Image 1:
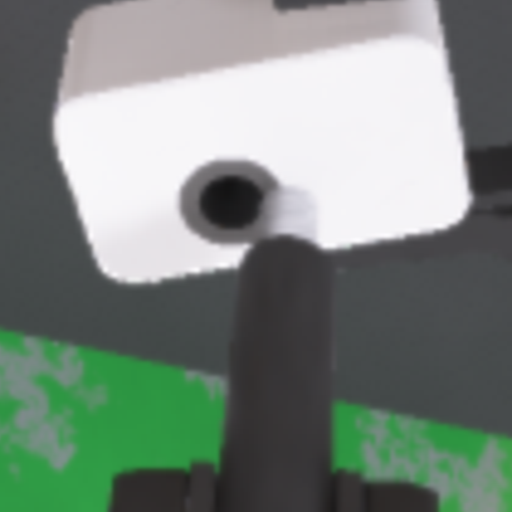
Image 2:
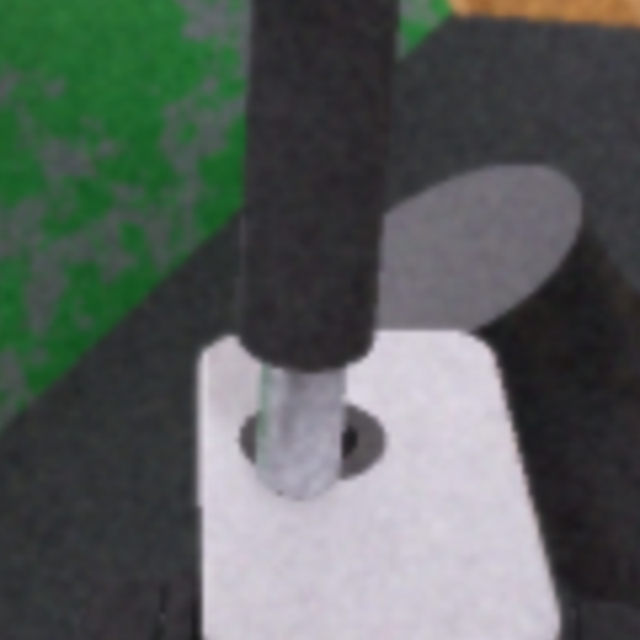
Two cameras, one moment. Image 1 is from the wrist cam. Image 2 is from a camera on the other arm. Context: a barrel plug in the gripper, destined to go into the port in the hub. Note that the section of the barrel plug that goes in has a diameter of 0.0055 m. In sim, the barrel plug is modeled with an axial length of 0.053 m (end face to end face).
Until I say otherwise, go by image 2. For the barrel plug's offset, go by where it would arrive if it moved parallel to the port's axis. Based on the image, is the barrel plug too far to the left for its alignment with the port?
Yes
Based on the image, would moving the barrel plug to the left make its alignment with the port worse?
Yes
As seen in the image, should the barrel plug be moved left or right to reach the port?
Right
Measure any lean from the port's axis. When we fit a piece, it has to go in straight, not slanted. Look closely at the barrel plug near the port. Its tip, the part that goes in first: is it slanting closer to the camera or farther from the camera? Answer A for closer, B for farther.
A
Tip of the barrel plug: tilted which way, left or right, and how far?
2.0° to the left
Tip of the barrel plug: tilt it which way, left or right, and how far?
2.0° to the right
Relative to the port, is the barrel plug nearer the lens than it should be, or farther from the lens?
Nearer
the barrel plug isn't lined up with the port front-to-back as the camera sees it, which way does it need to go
back, away from the camera
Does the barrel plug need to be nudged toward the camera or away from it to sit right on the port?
Away from it
